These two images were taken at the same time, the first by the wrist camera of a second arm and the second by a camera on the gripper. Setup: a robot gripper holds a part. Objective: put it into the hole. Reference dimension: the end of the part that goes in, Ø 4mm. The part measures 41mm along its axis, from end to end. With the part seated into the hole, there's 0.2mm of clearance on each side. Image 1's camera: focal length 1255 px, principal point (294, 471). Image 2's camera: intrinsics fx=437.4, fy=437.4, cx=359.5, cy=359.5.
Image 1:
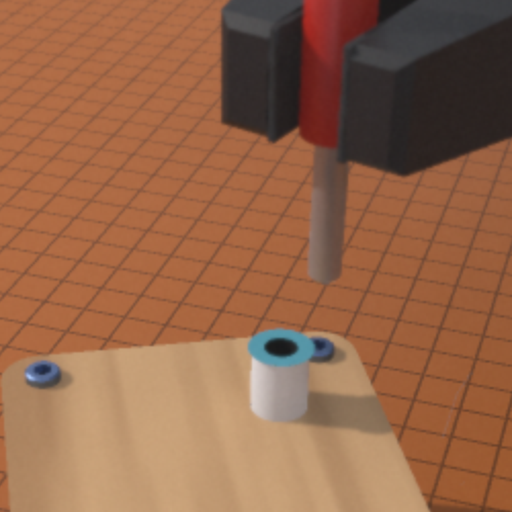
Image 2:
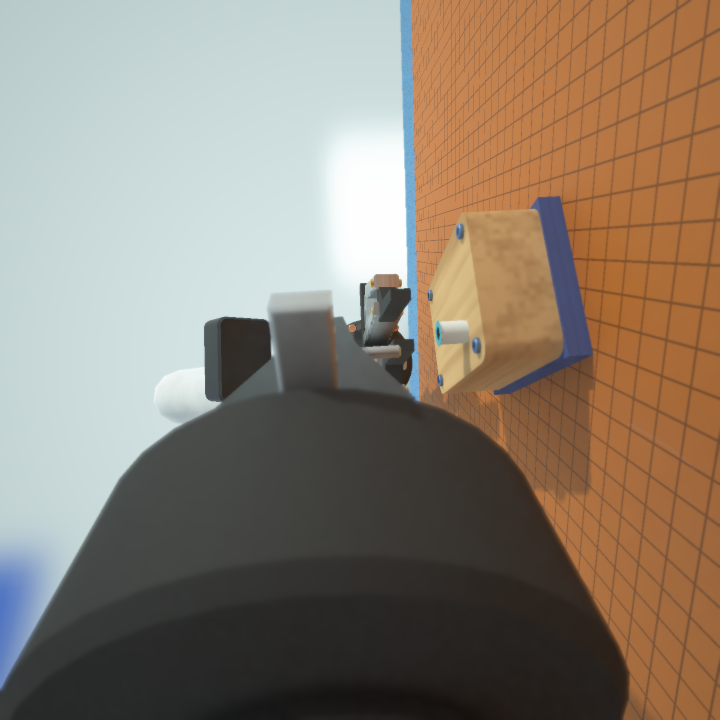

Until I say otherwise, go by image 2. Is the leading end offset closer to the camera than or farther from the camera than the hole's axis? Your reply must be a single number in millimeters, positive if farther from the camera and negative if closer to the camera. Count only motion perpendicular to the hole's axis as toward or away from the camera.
3
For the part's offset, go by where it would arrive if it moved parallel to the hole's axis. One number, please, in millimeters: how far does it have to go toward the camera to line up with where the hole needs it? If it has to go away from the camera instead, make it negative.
+3 mm
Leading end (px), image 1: (324, 277)
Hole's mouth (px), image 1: (281, 347)
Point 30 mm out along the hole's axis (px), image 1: (289, 121)
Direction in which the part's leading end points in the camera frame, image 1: [-0.04, 0.77, 0.63]
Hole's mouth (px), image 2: (438, 333)
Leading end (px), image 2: (400, 351)
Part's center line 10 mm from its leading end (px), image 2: (369, 353)
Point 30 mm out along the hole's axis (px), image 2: (345, 339)
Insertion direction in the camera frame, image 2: [1.00, -0.07, 0.04]
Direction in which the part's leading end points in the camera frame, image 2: [1.00, -0.07, 0.04]
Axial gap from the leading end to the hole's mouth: 12 mm
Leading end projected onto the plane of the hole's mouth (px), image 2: (437, 348)
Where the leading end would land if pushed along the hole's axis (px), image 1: (318, 362)
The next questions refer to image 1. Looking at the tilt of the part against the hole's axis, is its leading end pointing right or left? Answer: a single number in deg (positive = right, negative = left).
0
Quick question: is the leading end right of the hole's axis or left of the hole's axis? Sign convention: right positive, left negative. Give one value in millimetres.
5
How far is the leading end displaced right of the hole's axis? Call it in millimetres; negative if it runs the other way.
5
